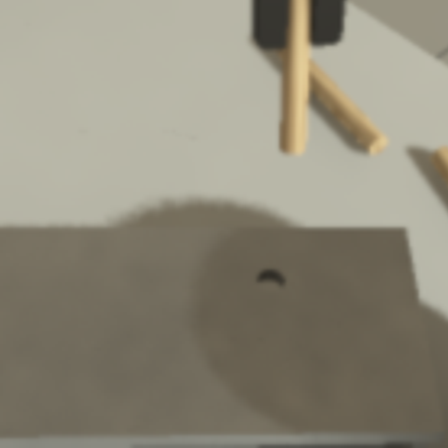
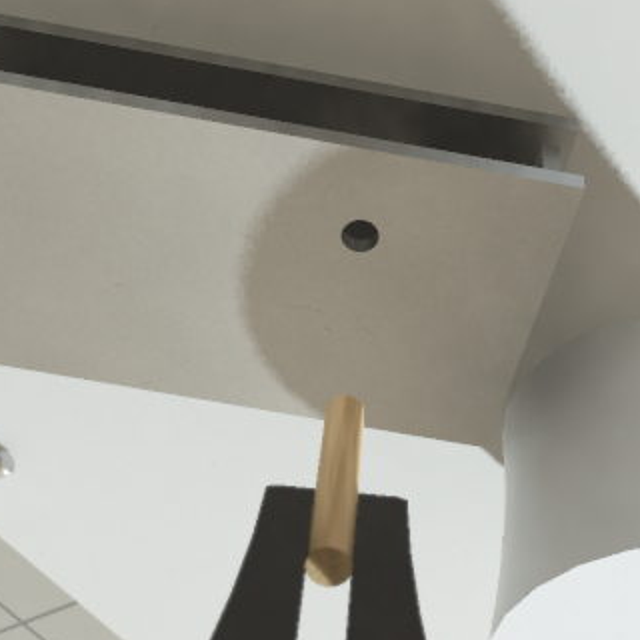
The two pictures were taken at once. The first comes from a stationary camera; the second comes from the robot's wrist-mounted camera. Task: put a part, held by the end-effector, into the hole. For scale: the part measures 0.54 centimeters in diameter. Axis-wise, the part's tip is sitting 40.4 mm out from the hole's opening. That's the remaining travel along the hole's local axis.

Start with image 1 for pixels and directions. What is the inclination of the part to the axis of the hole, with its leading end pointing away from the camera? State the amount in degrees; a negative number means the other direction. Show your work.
If it were straight, the part would be seen about 45° from end-on
It's seen about 60° from end-on
Its back end leans 60 - 45 = 15° further from the camera, so its leading end points nearer to the camera
Answer: -15
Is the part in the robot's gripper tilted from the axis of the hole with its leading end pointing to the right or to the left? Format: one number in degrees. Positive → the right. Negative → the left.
6
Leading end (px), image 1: (292, 148)
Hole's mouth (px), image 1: (270, 280)
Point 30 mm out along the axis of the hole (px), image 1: (286, 181)
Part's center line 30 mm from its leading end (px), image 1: (297, 15)
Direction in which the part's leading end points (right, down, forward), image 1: [-0.03, 0.94, 0.33]
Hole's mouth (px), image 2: (360, 236)
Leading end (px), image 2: (345, 412)
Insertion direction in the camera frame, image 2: [0.10, -0.77, 0.63]
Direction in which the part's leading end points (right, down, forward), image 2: [0.10, -0.56, 0.82]
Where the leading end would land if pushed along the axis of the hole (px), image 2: (359, 240)
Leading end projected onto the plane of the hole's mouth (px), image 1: (271, 283)
